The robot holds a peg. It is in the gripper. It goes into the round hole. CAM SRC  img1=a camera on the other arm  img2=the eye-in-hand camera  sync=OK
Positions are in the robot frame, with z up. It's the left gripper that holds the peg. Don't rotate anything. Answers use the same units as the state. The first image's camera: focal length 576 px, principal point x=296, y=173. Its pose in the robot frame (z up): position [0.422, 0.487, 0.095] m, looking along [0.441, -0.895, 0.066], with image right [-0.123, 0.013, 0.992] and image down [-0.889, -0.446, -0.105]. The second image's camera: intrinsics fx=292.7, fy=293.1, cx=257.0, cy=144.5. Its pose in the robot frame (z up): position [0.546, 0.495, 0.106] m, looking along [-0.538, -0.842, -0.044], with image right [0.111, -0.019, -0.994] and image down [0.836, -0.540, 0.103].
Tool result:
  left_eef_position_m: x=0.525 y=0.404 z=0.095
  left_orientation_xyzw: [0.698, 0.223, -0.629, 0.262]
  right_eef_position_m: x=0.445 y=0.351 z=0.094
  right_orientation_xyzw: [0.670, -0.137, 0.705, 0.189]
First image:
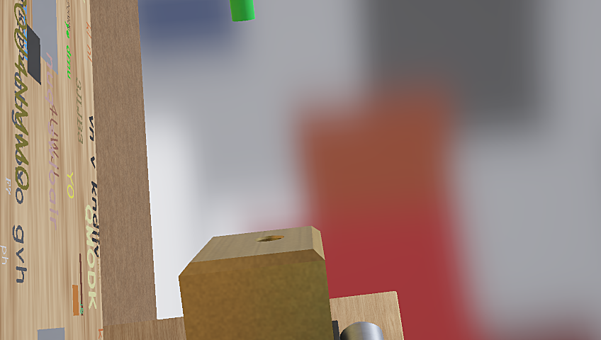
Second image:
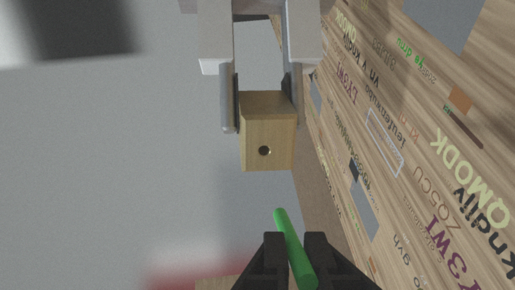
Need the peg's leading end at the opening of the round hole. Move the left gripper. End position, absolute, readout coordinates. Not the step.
x=0.482 y=0.380 z=0.096
